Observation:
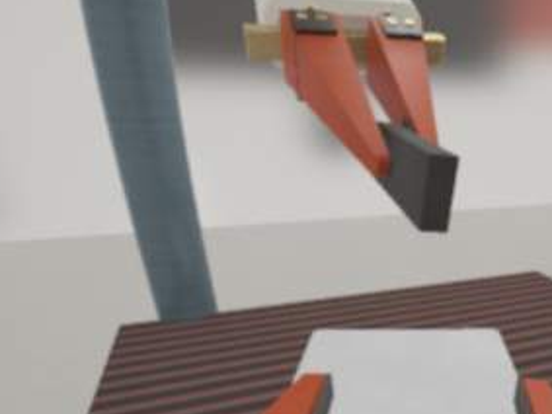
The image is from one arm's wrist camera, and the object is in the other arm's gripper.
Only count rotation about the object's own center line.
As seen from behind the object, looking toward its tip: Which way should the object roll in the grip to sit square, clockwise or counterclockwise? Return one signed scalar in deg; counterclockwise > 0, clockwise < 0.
-6
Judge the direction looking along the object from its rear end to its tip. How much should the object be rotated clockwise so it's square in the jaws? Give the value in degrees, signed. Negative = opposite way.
6
